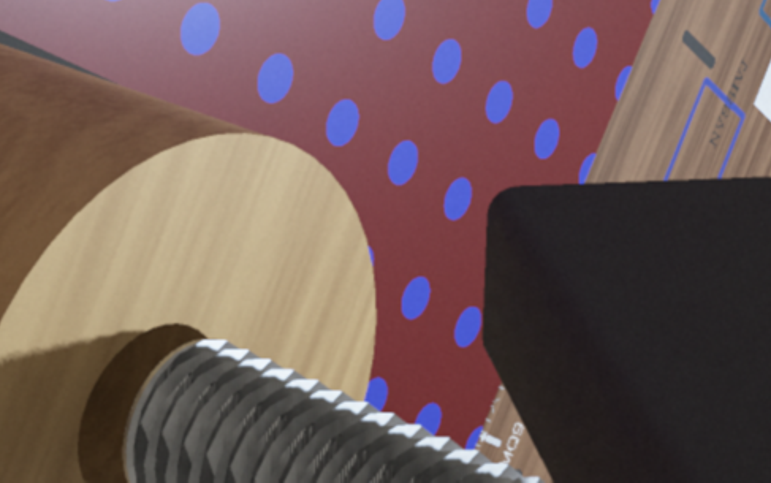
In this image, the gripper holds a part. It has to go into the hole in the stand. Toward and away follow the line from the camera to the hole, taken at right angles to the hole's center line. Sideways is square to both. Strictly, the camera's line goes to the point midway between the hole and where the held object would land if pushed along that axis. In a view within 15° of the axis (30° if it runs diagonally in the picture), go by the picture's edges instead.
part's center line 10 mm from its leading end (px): (270, 467)
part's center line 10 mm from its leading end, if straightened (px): (270, 472)
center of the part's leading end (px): (186, 423)
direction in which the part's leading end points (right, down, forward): [-0.64, -0.14, 0.76]
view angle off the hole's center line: 50°
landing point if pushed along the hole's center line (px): (154, 404)
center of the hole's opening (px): (152, 416)

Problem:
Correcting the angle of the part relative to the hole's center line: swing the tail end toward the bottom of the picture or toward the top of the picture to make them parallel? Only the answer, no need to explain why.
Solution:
down

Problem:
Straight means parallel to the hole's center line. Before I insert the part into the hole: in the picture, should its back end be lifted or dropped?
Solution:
Dropped
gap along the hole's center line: 4 mm
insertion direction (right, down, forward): [-0.63, -0.18, 0.75]
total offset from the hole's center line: 1 mm
